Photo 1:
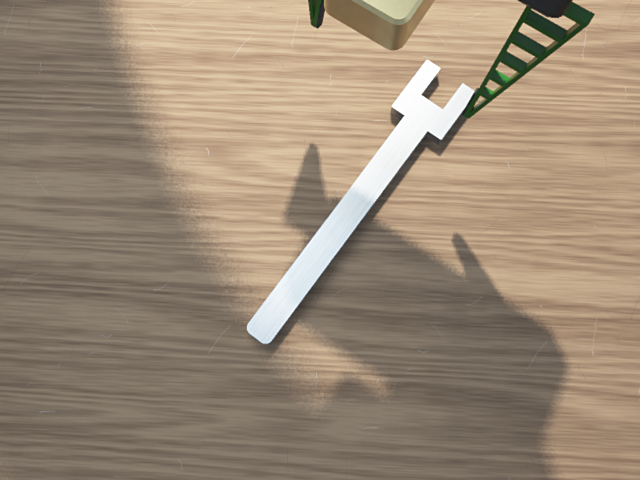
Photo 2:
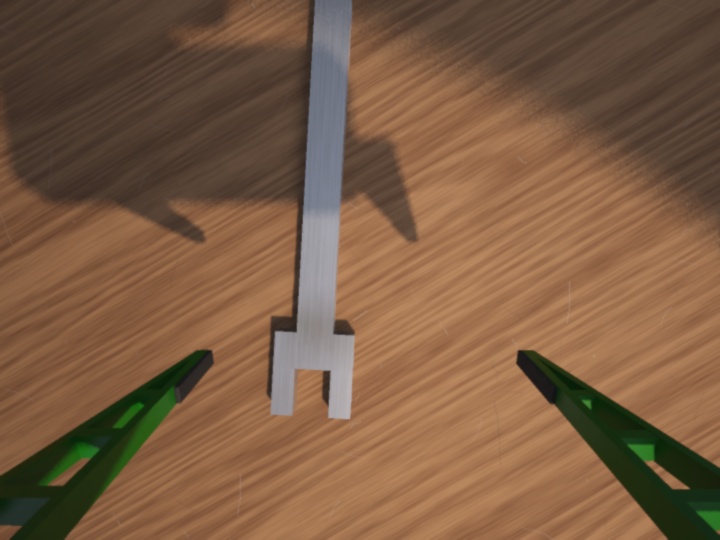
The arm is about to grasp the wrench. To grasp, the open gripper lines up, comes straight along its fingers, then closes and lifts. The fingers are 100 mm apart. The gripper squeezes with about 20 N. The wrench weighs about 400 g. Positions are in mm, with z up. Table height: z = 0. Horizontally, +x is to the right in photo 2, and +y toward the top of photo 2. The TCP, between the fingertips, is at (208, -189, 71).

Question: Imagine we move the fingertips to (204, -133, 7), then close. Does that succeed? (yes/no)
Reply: yes
